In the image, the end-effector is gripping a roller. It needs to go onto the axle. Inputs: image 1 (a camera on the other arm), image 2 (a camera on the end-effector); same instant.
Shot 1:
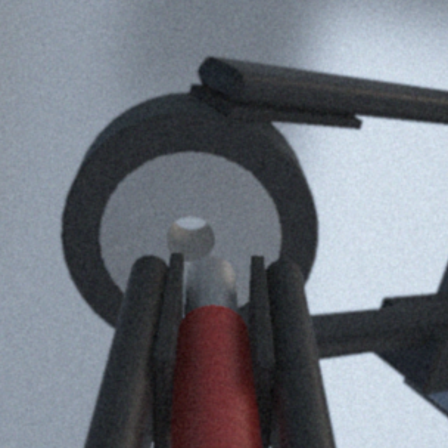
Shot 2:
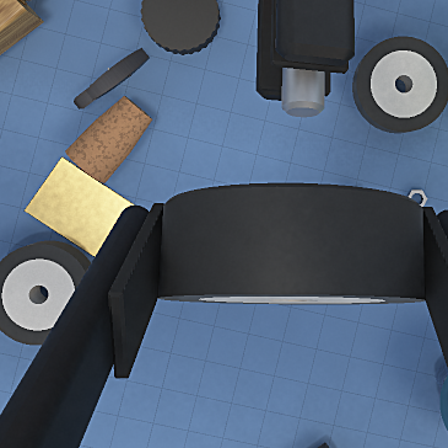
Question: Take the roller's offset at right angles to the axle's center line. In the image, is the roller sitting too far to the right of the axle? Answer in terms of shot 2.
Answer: No
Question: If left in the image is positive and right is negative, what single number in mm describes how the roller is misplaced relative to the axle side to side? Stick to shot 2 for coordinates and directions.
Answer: +1.4 mm
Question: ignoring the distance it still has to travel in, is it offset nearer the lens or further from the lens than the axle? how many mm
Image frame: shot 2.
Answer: further from the lens, 3.2 mm
